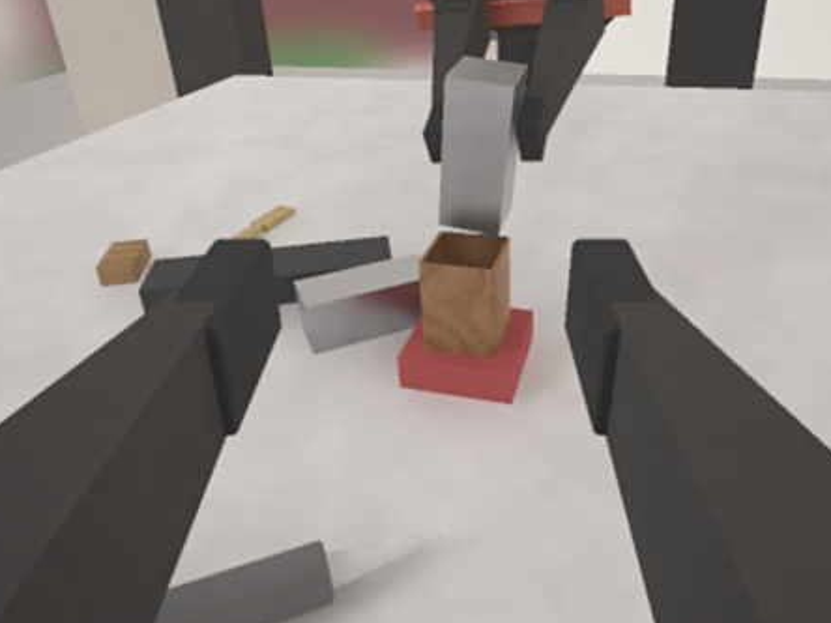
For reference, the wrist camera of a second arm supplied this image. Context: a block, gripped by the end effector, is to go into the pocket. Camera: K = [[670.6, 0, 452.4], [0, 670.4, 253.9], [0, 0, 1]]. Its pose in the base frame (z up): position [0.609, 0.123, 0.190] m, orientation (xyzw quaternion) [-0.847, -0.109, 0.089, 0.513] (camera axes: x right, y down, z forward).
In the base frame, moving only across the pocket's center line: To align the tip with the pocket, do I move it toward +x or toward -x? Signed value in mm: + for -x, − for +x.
0
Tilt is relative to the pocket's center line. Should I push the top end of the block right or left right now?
Left
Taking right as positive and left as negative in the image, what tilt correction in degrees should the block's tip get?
5°
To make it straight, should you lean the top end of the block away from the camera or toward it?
away
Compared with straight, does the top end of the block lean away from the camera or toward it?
toward
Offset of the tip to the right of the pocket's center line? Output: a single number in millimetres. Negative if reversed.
5
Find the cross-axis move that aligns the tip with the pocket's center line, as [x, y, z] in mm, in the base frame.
[0.3, -19.8, 0.0]
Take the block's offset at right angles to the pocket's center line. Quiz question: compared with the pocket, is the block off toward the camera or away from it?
Away from it
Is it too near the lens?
No
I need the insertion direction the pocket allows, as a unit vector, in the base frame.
[0.00, 0.00, -1.00]
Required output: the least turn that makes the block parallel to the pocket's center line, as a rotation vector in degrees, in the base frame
[-5, -7, 0]
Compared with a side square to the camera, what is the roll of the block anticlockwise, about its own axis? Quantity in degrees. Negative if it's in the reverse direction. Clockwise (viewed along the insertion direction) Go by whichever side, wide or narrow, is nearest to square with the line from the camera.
-12
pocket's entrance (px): (465, 249)
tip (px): (475, 216)
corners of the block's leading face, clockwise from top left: (455, 197), (511, 207), (498, 236), (438, 225)
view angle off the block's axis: 60°
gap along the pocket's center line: 7 mm
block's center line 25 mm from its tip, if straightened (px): (474, 163)
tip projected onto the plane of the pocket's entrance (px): (476, 230)
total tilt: 8°
